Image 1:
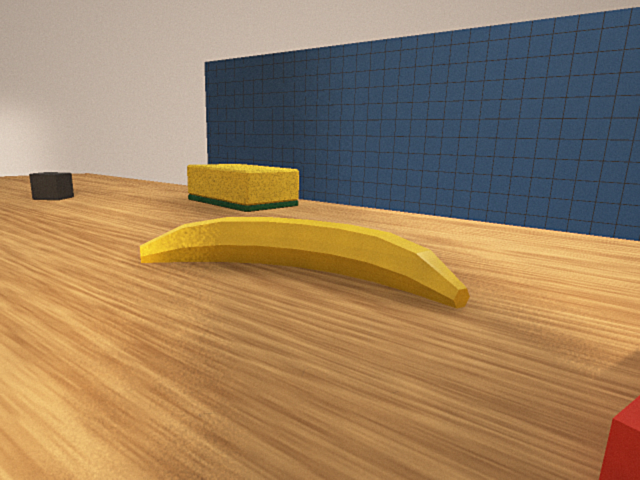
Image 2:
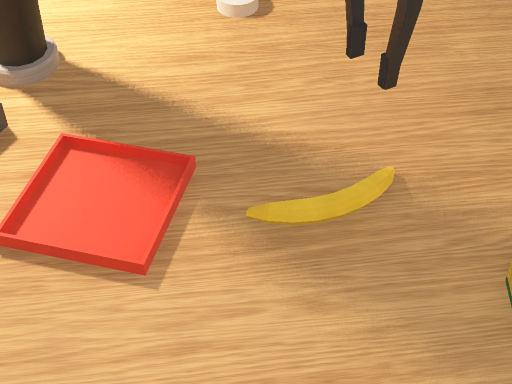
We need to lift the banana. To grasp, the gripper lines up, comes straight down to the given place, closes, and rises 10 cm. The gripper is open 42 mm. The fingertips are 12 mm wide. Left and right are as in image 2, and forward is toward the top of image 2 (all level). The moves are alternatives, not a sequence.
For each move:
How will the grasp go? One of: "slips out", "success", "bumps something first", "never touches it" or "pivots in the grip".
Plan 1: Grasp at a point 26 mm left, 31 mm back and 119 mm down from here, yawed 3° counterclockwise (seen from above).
never touches it
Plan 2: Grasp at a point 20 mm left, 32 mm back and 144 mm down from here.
success
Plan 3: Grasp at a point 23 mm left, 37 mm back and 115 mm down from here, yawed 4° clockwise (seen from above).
never touches it
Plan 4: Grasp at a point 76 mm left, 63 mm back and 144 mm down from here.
bumps something first
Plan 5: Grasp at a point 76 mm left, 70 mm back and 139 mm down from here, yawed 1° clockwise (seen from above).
bumps something first
